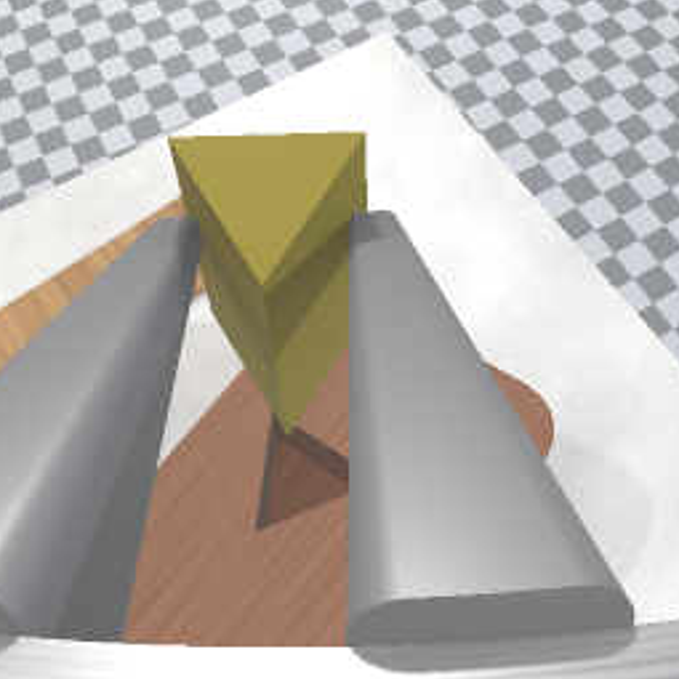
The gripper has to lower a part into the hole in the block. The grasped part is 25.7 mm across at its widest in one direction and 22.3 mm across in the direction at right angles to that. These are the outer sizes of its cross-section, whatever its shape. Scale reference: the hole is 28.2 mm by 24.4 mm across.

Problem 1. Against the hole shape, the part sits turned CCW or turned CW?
CCW
